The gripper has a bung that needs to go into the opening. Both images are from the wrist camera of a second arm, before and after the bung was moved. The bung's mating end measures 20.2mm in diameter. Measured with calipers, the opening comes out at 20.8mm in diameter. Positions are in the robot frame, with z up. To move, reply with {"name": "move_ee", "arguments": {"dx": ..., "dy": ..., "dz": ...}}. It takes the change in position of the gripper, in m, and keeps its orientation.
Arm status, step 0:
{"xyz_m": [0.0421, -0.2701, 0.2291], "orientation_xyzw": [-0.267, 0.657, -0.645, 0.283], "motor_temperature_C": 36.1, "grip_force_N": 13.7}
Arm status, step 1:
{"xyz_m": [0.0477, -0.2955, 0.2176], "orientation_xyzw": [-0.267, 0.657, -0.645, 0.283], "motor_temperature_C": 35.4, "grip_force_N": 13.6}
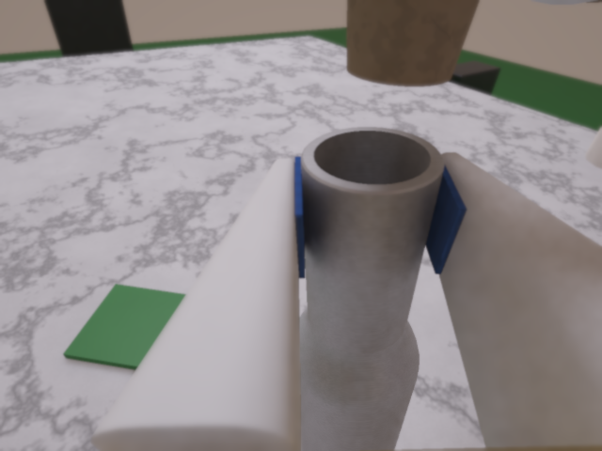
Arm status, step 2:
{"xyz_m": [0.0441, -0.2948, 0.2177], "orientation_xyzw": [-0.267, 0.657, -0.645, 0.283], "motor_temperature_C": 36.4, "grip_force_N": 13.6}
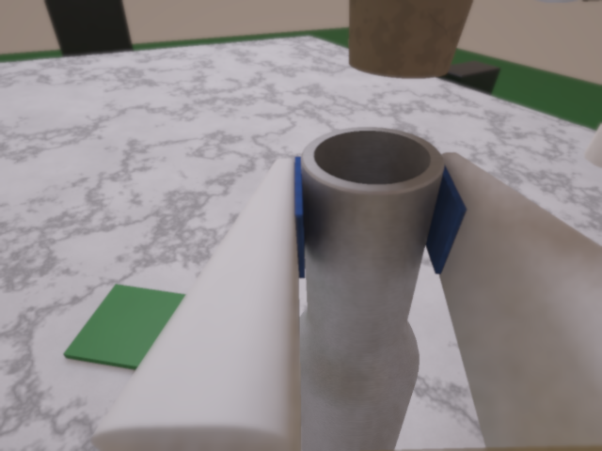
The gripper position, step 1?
[0.0477, -0.2955, 0.2176]
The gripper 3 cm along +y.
{"name": "move_ee", "arguments": {"dx": 0.0000, "dy": 0.0300, "dz": 0.0000}}
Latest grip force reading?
13.6 N
